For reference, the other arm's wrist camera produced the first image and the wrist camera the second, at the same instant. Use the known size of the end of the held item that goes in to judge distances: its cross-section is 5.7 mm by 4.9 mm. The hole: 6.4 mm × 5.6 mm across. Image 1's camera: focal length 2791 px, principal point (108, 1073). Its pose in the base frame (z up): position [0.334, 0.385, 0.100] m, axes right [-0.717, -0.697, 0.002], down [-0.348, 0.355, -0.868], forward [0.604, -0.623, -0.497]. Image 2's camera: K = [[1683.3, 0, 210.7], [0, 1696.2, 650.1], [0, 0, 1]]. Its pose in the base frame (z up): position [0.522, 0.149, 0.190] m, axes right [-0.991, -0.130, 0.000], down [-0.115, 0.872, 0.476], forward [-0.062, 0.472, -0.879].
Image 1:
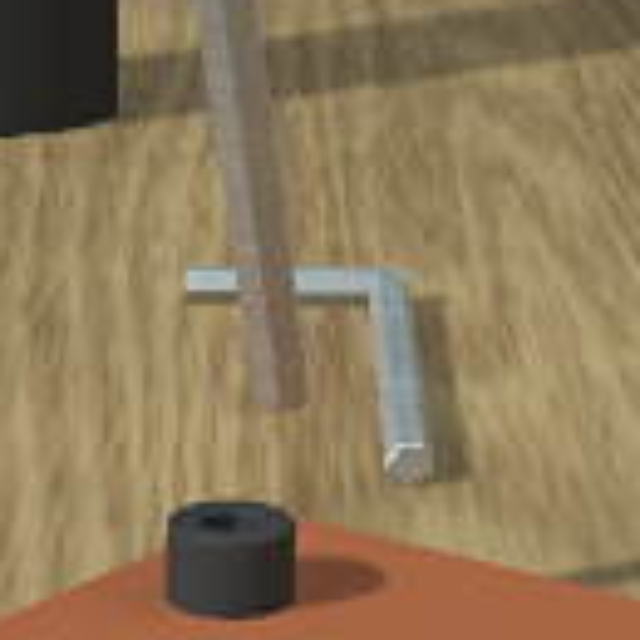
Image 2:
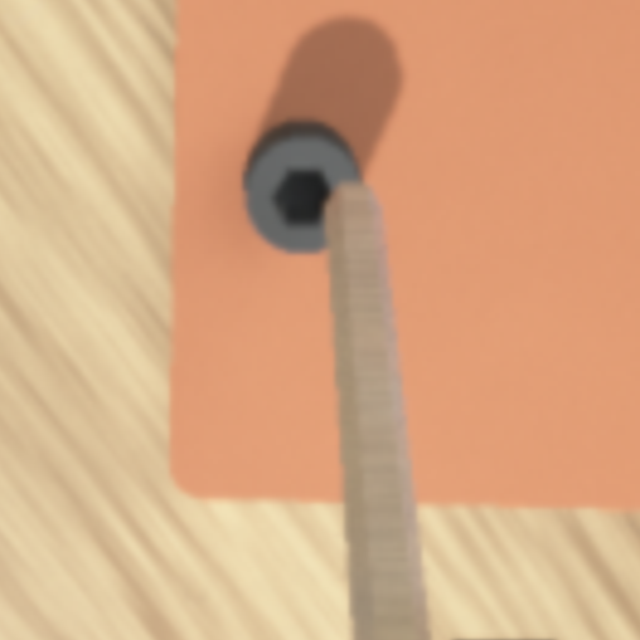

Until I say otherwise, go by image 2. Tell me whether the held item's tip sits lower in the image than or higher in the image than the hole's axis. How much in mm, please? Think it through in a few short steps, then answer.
Tip at (353, 205), hole at (304, 196)
Gap along the axis ≈ 11.8 mm
Pushed straight in, it lands at (344, 177)
Its miss has a component of 19.1 px up in the image
Scale that way ≈ 9.74 px/mm
Offset = 19.1 / 9.74 = 2.0 mm
Final answer: Higher, 2.0 mm
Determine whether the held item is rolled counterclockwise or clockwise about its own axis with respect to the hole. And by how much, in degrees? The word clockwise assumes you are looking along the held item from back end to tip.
Counterclockwise, 2 degrees
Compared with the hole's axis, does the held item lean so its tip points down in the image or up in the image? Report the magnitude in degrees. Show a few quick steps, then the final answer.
Tip at (353, 205)
50 mm back along its center line: (382, 534)
If it were straight, that would be at (404, 376)
The difference has a component of 166.9 px down in the image
At about 12.68 px/mm, that's 166.9 / 12.68 = 13.2 mm
Its back end leans asin(13.2 / 50) = 15° that way, so its tip points up in the image
Final answer: Up, 15 degrees
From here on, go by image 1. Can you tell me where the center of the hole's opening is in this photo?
(231, 519)
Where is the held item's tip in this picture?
(282, 401)
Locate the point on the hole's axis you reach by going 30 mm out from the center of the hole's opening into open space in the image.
(239, 201)
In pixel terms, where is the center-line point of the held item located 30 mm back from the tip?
(239, 93)
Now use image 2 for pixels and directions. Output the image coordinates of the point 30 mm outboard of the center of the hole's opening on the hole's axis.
(320, 277)
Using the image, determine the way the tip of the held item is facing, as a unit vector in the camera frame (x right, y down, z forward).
[0.02, -0.69, 0.72]
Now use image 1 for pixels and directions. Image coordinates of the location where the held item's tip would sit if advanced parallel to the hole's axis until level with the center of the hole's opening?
(278, 522)
